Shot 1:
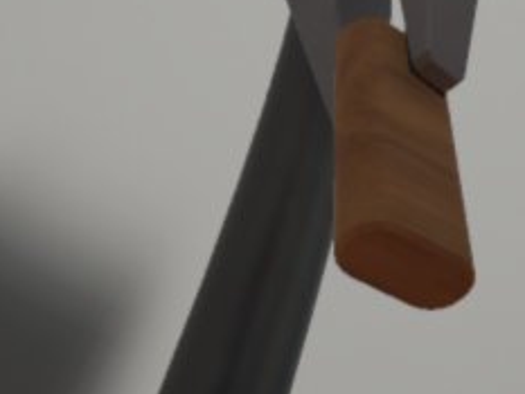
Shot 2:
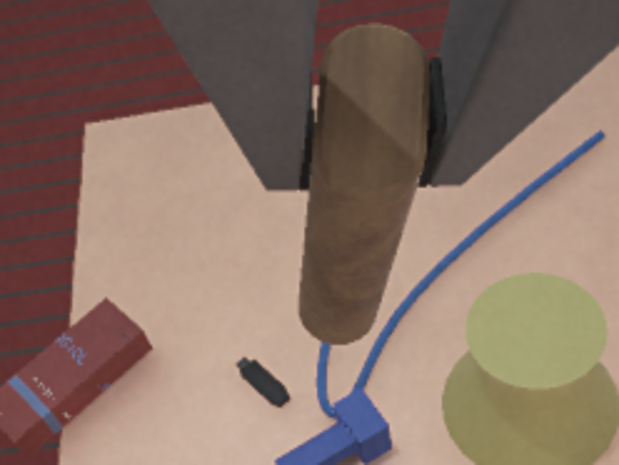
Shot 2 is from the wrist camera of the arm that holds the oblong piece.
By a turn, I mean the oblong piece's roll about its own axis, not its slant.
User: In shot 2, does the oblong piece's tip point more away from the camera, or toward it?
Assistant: Away

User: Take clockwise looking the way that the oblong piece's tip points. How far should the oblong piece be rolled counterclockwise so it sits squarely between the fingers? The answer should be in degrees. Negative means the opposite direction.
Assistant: 7.4

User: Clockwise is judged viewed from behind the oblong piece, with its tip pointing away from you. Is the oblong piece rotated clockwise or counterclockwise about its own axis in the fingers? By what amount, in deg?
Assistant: Clockwise, 7.4°
